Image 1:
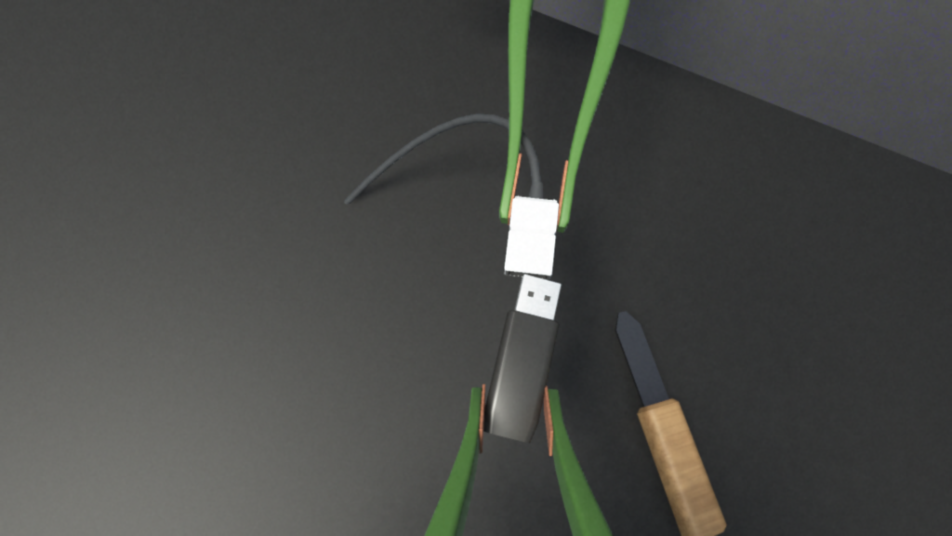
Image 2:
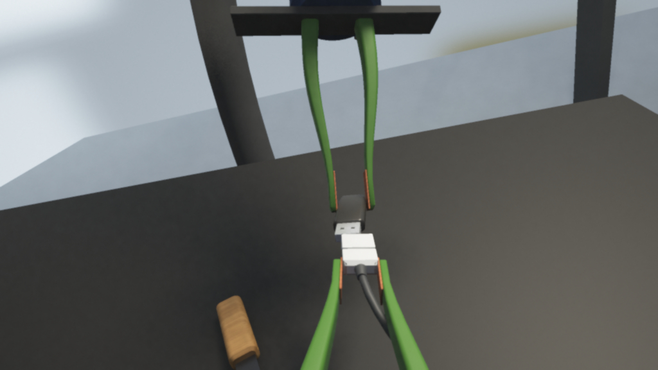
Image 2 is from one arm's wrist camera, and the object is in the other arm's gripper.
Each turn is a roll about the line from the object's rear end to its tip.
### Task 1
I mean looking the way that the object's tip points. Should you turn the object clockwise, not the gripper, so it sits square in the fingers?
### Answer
No
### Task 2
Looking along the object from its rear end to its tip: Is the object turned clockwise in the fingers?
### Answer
Yes
